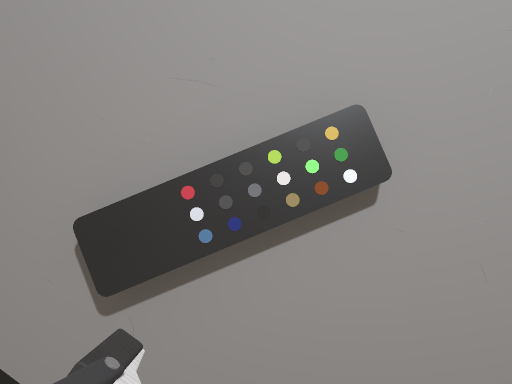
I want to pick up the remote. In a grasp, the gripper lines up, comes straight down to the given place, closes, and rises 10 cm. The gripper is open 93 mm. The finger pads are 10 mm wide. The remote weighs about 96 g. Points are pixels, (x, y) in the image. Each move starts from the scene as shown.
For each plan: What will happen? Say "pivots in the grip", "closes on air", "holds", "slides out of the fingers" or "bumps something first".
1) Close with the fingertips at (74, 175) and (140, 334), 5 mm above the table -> holds
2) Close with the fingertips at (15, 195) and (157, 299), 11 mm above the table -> slides out of the fingers
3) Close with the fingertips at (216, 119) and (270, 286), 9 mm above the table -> holds
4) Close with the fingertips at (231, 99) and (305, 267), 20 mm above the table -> closes on air
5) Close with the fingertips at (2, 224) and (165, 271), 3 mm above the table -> bumps something first
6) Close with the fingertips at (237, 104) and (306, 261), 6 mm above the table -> holds
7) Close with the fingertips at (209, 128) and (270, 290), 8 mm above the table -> holds
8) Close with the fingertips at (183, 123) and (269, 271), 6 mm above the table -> holds
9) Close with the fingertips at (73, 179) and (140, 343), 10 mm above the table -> holds
